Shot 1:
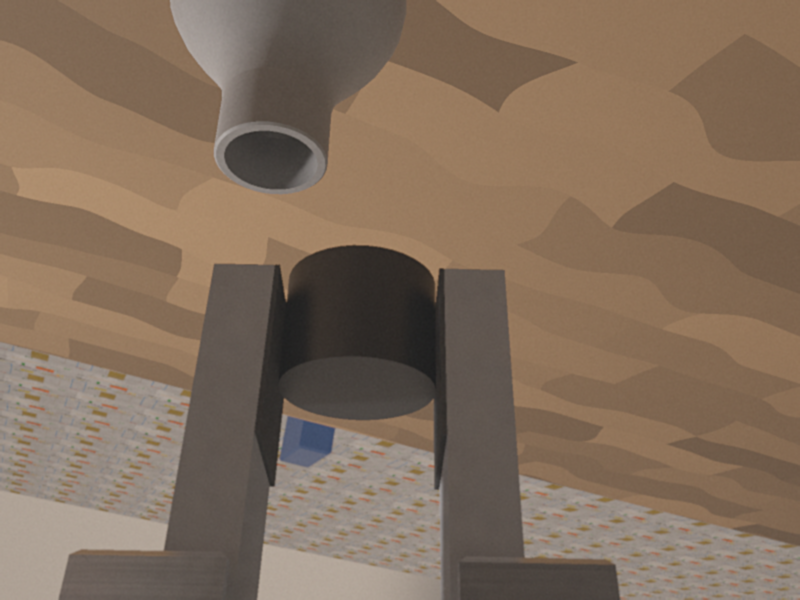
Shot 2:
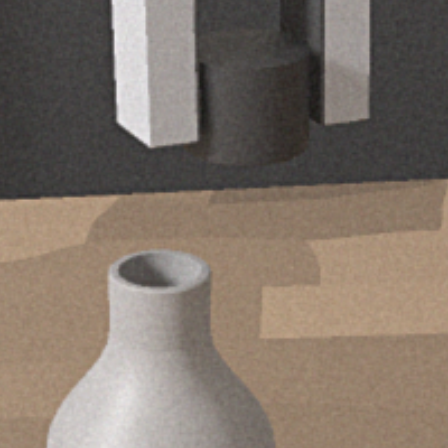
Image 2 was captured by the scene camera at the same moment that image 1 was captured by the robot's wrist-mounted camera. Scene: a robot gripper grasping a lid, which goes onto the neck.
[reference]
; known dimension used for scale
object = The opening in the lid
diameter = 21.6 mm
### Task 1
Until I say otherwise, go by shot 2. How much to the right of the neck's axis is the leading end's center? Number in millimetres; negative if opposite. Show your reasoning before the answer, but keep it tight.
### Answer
Leading end at (245, 144), neck at (159, 269)
Gap along the axis ≈ 25.4 mm
Pushed straight on, it lands at (243, 259)
Its miss has a component of 83.5 px to the right
Scale that way ≈ 4.86 px/mm
Offset = 83.5 / 4.86 = 17.2 mm
Final answer: 17.2
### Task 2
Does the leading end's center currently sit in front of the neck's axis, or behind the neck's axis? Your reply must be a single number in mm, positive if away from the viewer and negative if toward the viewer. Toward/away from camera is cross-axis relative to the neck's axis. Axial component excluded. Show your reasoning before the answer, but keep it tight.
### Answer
Shot 2: leading end at (245, 144), neck at (159, 269)
Shot 1: leading end at (362, 284), neck at (270, 161)
Let g be the gap along the axis, d the offset away from shot 2's camera, and s the offset to the right in shot 2
s ≈ 17.2 mm
In shot 2 it looks 25.1 mm out along the axis: 0.91 g + 0.42 d - 0.01 s = 25.1
In shot 1 it looks 18.6 mm out along the axis: 0.78 g - 0.61 d + 0.11 s = 18.6
Solving: g = 25.4 mm, d = 5.1 mm
Final answer: 5.1
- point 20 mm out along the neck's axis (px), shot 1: (260, 251)
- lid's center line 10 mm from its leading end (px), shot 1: (359, 335)
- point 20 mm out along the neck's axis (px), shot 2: (159, 178)
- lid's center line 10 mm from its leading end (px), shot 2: (245, 96)
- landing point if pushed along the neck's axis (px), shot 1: (367, 167)
